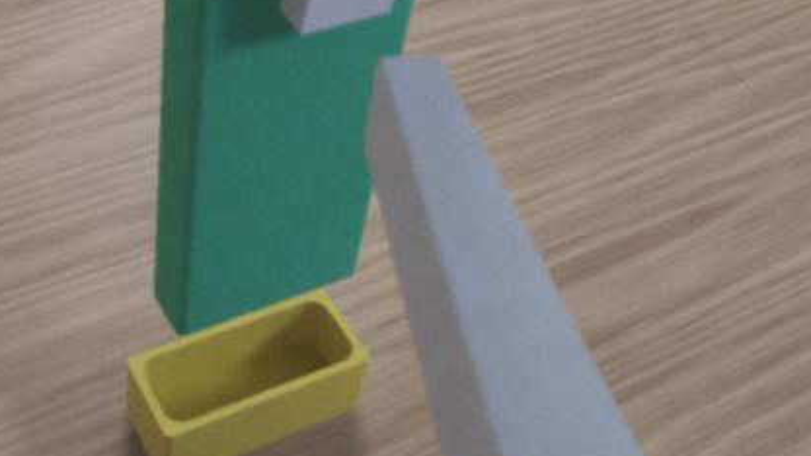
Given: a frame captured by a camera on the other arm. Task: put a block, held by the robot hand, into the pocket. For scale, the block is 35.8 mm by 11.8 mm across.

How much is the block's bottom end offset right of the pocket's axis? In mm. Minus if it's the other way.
-1
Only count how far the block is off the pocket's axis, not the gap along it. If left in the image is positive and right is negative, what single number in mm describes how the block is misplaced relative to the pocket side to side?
+1 mm
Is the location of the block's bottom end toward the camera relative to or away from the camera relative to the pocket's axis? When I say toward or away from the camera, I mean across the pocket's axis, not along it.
Away
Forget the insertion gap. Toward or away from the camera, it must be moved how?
Toward the camera
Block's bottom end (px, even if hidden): (255, 285)
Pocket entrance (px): (249, 358)
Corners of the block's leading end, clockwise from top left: (156, 294), (323, 237), (351, 275), (180, 336)
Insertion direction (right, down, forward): [-0.05, 0.73, 0.68]
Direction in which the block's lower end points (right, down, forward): [-0.05, 0.73, 0.68]
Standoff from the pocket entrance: 19 mm
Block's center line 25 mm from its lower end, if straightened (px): (267, 186)
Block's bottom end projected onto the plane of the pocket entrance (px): (247, 348)
